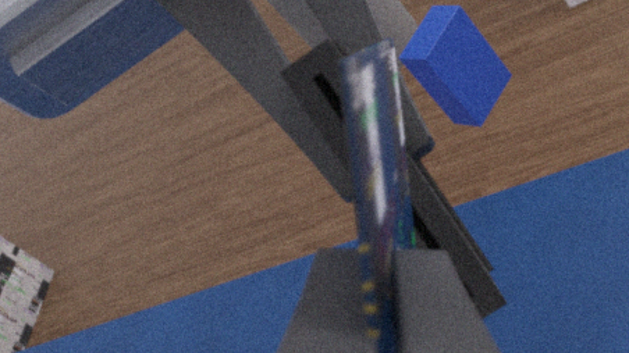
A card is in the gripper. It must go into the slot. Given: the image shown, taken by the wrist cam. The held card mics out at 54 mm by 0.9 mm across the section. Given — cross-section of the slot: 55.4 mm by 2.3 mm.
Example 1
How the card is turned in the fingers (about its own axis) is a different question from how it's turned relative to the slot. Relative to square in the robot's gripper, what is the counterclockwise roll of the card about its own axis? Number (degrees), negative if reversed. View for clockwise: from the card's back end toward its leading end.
8
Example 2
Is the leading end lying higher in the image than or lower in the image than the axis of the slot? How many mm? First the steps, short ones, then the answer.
Leading end at (406, 178), slot at (394, 189)
Gap along the axis ≈ 8.9 mm
Pushed straight in, it lands at (404, 174)
Its miss has a component of 14.8 px up in the image
Scale that way ≈ 4.91 px/mm
Offset = 14.8 / 4.91 = 3.0 mm
Answer: Higher, 3.0 mm
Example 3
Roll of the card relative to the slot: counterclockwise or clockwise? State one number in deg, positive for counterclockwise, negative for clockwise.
-28
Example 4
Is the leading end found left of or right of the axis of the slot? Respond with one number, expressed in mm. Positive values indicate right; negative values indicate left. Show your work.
Leading end at (406, 178), slot at (394, 189)
Gap along the axis ≈ 8.9 mm
Pushed straight in, it lands at (404, 174)
Its miss has a component of 10.1 px right
Scale that way ≈ 4.96 px/mm
Offset = 10.1 / 4.96 = 2.0 mm
Answer: 2.0
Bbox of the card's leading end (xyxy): [389, 44, 421, 305]
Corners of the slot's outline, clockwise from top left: (312, 78), (321, 72), (474, 296), (465, 303)
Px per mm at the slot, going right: 4.9
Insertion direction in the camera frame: [0.04, -0.11, 0.99]
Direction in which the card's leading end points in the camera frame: [0.11, -0.19, 0.98]
